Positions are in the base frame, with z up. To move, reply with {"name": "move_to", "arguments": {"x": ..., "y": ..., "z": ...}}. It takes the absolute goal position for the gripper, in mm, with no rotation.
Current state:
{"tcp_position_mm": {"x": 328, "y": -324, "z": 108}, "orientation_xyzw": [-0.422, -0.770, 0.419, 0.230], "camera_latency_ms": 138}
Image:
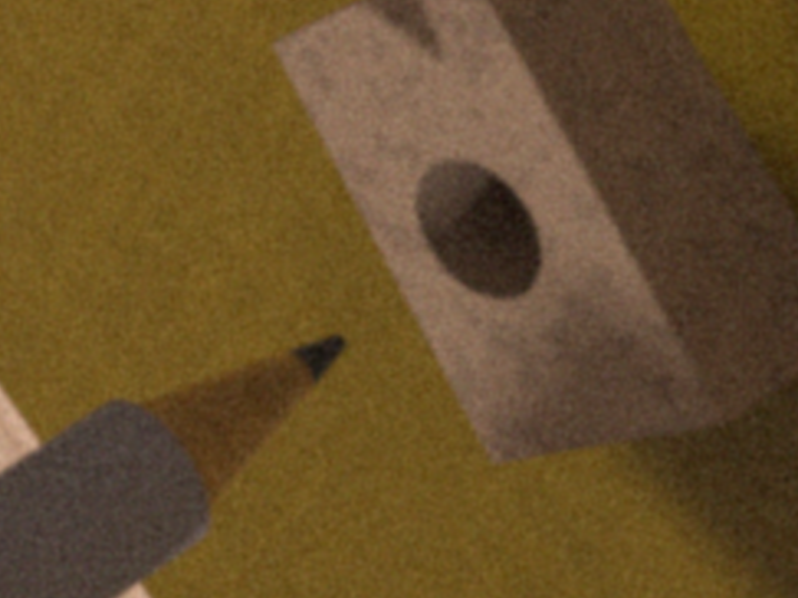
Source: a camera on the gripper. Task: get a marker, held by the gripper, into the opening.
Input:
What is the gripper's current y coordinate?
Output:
-324 mm

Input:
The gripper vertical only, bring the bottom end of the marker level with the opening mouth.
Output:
{"name": "move_to", "arguments": {"x": 328, "y": -324, "z": 80}}

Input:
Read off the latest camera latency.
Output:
138 ms
